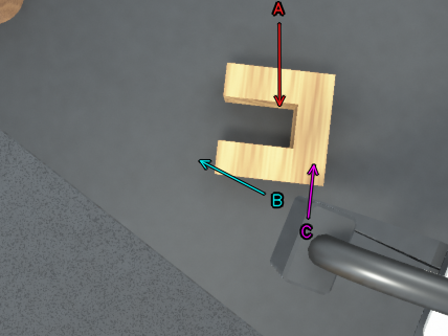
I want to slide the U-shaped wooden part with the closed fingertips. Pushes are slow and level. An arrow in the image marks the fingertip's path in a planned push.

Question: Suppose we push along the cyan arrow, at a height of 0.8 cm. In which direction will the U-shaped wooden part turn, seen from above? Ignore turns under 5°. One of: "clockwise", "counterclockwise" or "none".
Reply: clockwise
